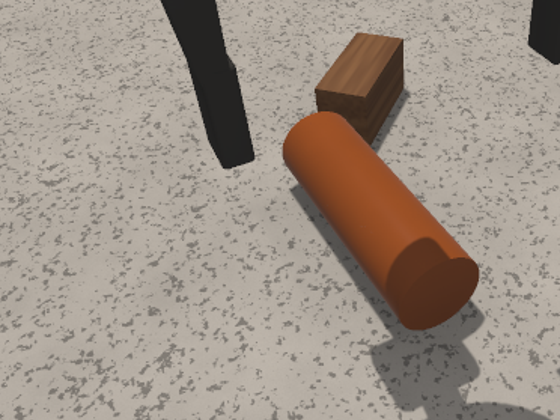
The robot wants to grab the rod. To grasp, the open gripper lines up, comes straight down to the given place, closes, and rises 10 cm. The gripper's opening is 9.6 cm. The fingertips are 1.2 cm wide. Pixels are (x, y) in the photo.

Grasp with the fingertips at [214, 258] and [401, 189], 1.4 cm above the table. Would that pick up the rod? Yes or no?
Yes
